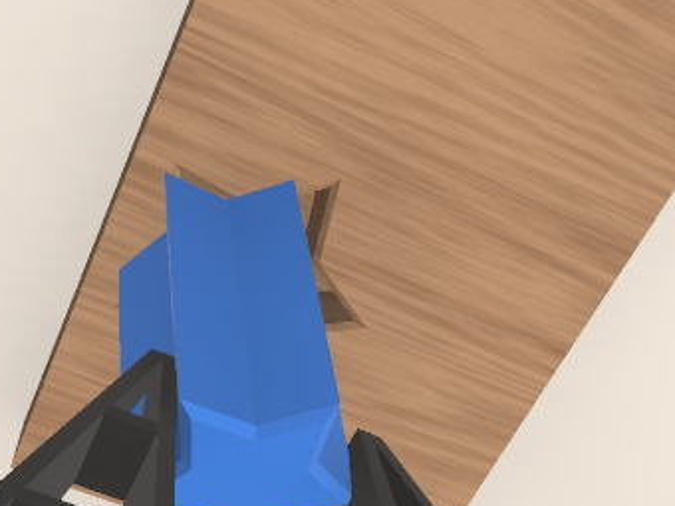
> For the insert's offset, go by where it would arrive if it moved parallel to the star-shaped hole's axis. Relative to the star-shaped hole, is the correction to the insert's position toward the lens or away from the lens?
Away from the lens
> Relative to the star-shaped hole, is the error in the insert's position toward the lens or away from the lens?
Toward the lens
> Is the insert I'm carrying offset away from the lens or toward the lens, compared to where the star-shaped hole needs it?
It's offset toward the lens.
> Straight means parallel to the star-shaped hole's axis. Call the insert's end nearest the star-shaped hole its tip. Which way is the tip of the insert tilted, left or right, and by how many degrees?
Left, 3 degrees
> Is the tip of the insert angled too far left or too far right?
Too far left
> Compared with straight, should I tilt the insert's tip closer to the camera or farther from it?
Farther from the camera.
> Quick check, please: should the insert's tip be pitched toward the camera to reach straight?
No
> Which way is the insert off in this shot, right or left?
It's off to the left.
